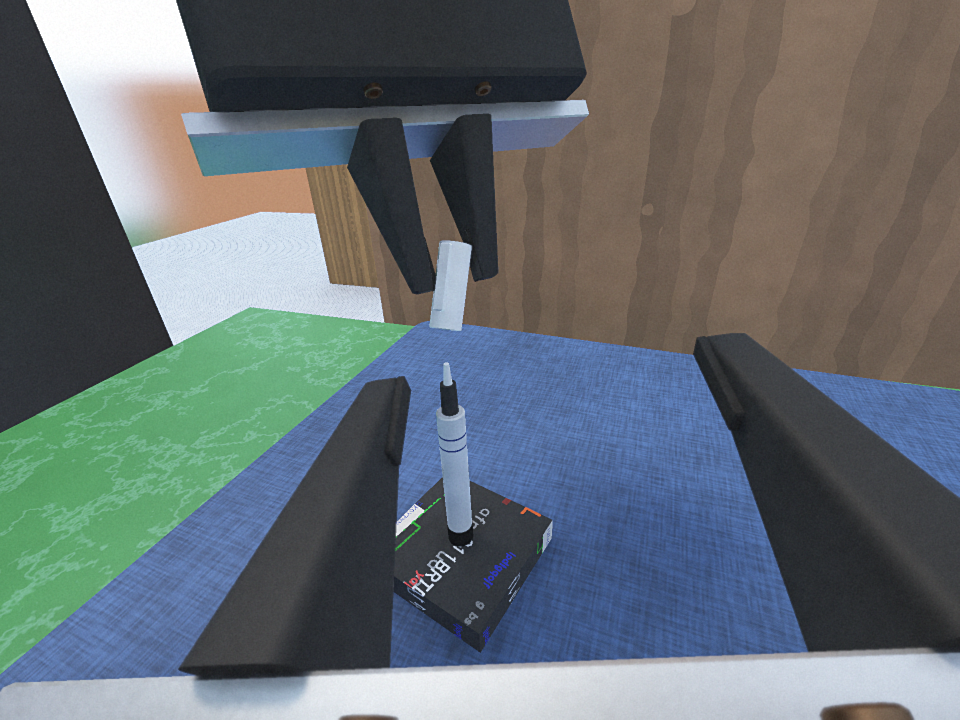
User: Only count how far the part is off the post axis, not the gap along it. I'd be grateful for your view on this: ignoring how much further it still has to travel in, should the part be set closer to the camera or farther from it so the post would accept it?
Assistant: farther
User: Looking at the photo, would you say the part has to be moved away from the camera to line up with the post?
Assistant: Yes
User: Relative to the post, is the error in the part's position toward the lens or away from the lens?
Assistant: Toward the lens
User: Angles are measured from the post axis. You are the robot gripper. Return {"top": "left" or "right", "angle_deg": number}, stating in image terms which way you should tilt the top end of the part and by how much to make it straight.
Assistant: {"top": "left", "angle_deg": 12}
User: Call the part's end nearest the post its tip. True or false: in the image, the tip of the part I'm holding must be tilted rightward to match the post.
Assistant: True
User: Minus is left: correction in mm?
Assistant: -0.7 mm
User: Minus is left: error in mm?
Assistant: 0.7 mm
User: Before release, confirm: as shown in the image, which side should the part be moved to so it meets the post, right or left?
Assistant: Left
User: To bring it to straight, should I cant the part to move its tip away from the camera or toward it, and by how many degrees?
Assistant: Tip away from the camera, 24°
